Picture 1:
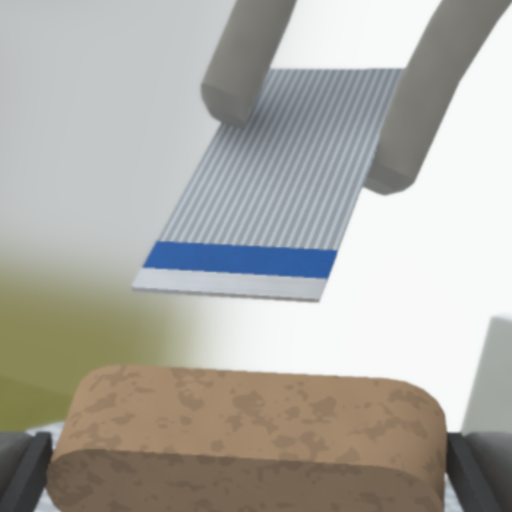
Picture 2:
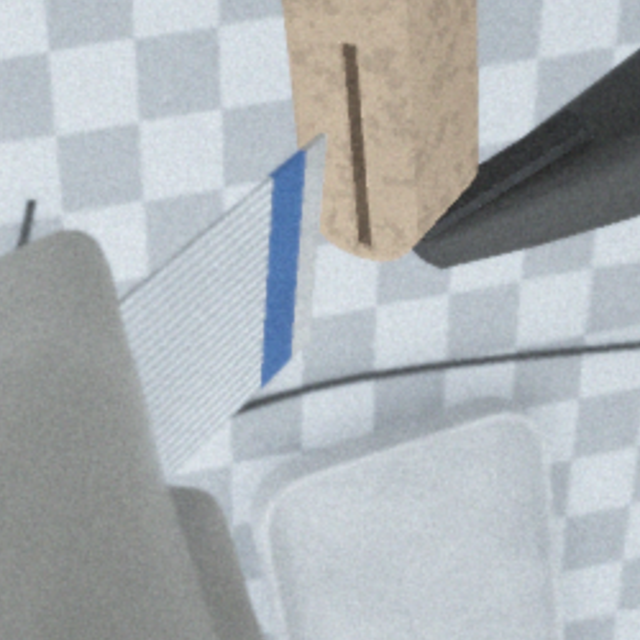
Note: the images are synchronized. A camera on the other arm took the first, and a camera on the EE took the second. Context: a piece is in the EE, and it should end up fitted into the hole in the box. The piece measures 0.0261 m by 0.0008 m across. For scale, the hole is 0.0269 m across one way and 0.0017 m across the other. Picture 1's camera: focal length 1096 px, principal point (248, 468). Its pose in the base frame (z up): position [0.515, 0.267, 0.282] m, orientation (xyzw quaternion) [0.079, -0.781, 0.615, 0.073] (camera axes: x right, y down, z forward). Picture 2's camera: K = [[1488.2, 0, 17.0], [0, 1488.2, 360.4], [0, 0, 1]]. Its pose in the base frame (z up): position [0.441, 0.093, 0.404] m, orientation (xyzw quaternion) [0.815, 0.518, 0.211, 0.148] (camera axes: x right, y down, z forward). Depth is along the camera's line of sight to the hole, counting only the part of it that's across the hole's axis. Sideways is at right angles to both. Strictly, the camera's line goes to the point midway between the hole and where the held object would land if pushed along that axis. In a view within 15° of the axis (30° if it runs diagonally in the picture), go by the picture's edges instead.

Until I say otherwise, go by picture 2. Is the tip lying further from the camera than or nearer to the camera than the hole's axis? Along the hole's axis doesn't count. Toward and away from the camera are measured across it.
nearer
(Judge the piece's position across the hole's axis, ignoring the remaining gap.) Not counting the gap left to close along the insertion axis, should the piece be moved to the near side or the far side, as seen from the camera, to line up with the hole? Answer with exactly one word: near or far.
far
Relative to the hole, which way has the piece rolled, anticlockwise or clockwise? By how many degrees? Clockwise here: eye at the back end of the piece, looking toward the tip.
5° clockwise
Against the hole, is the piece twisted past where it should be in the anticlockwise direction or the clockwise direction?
clockwise
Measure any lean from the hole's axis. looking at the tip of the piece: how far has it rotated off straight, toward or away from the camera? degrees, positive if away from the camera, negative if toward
+8°
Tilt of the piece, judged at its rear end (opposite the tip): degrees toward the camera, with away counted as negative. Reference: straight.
8°
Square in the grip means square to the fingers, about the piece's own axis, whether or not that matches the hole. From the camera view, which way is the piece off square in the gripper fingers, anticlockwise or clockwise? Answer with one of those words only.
clockwise
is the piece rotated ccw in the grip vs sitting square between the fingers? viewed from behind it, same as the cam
no
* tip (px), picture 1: (223, 295)
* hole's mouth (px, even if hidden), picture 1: (212, 395)
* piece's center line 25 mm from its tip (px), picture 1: (274, 183)
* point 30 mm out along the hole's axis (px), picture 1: (248, 251)
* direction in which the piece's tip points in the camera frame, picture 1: [-0.28, 0.74, -0.61]
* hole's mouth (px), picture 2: (356, 150)
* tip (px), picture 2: (314, 242)
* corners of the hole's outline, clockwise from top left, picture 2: (341, 44), (354, 47), (369, 247), (357, 243)
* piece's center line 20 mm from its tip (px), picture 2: (209, 337)
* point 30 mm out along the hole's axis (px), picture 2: (198, 310)
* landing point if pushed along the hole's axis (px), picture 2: (388, 165)
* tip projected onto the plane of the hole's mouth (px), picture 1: (203, 371)
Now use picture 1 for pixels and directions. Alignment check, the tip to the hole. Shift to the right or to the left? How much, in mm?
1.9 mm right
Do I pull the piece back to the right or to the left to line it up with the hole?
right
